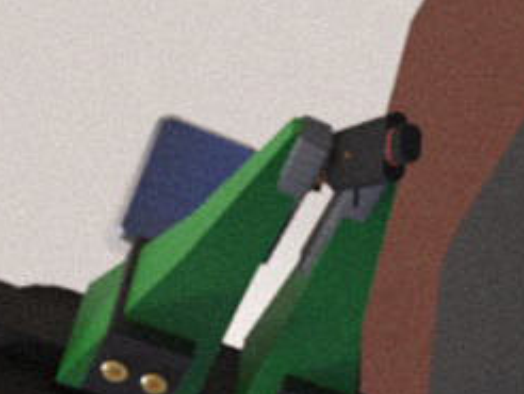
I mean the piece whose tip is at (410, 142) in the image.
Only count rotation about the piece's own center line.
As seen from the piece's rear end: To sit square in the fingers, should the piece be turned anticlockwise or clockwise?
anticlockwise

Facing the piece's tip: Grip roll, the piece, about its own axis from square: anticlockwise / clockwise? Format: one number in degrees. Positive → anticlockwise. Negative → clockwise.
17

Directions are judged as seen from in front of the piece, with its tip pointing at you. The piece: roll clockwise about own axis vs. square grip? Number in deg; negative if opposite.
-17
